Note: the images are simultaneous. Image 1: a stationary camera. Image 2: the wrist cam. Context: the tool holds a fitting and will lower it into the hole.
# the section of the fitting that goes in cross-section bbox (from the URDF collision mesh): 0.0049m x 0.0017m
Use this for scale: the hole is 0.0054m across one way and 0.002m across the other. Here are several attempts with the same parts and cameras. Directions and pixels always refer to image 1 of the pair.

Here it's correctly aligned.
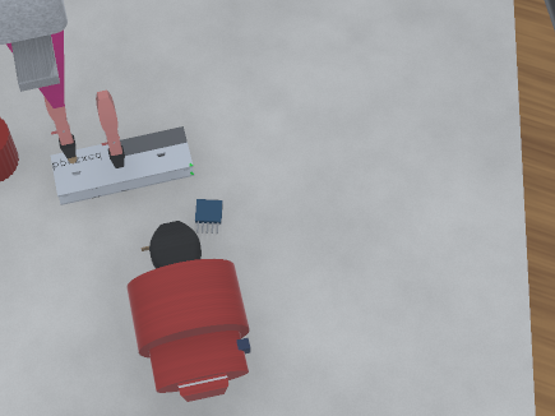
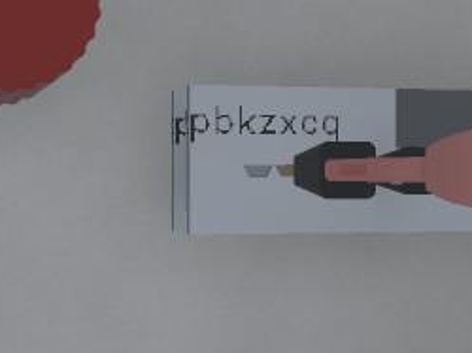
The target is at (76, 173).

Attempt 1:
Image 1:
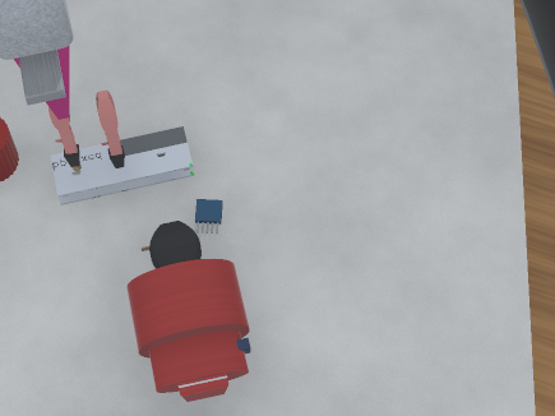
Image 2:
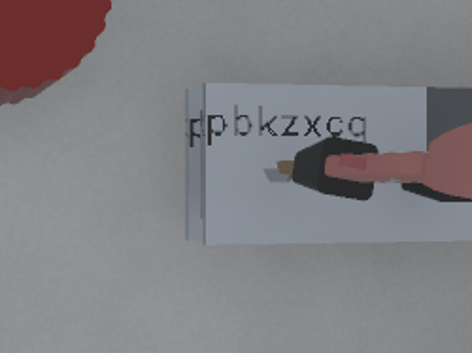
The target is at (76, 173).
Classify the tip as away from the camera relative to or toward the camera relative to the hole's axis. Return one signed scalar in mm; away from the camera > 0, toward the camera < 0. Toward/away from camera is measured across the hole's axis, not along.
+0.9

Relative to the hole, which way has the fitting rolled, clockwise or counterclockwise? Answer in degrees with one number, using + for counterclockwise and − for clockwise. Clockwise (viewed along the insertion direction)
-9

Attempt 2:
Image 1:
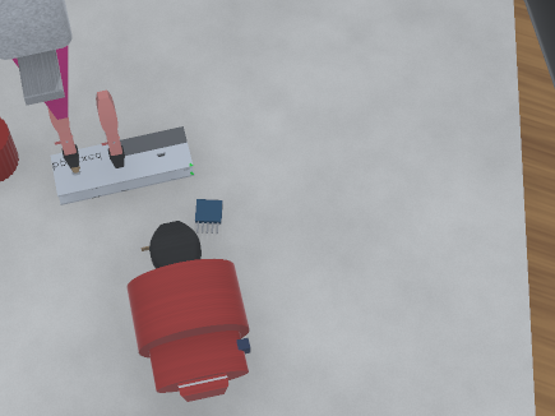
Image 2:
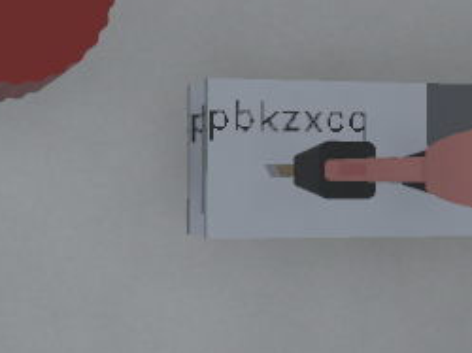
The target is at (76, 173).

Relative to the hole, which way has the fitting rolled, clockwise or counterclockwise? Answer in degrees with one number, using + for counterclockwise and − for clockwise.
0

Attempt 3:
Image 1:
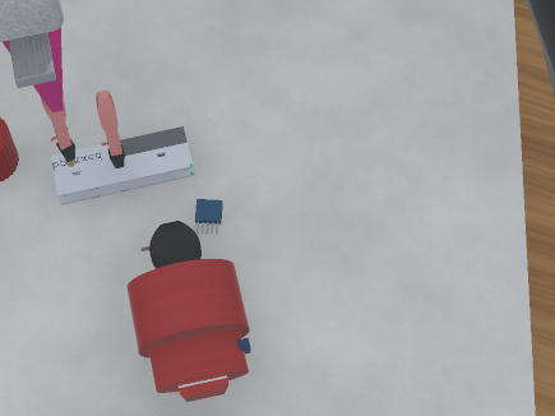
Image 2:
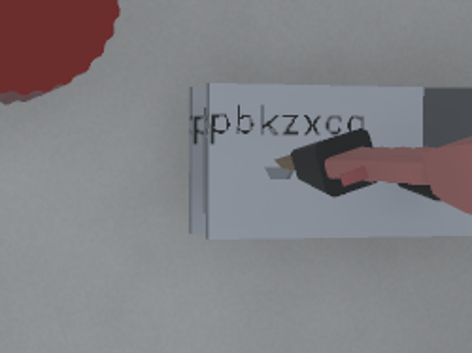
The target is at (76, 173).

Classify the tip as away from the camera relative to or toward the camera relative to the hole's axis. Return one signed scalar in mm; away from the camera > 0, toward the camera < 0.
+2.3

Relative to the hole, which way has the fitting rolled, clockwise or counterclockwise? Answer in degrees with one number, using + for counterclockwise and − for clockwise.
+18

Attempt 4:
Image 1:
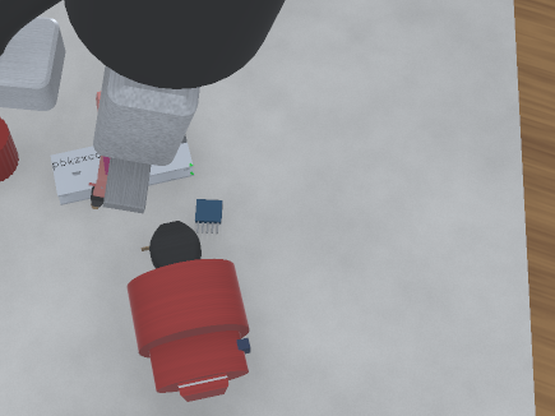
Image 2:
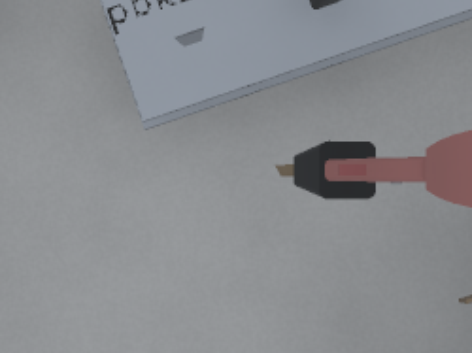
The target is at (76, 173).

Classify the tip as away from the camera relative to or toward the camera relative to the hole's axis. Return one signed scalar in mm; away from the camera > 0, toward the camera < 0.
-26.6

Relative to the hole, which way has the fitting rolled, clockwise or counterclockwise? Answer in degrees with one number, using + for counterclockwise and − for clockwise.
-18
